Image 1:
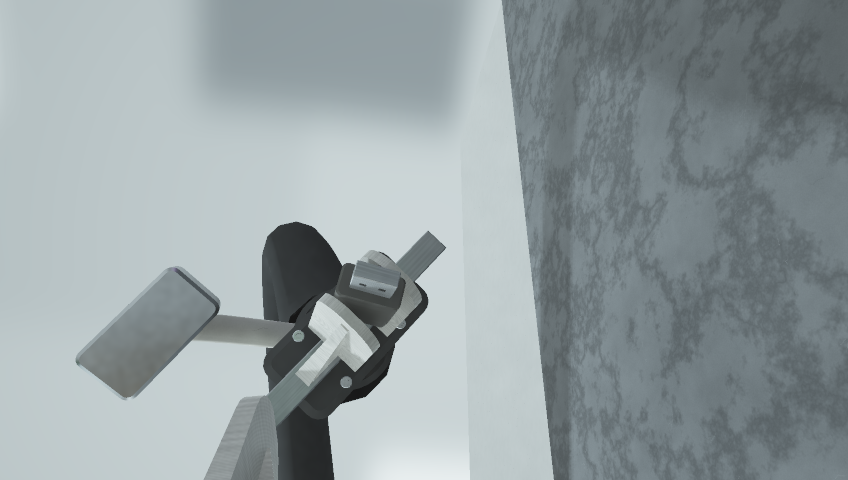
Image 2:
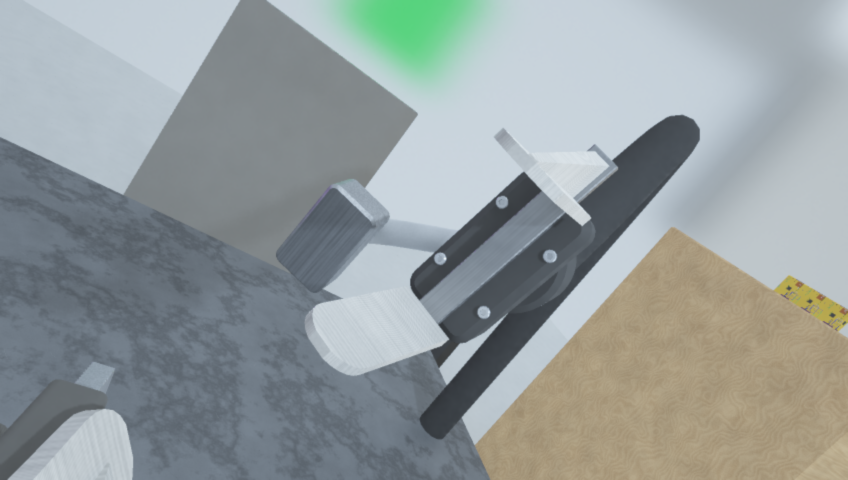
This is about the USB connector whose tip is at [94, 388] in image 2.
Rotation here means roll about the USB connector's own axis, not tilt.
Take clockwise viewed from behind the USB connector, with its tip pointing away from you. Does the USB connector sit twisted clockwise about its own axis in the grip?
Yes
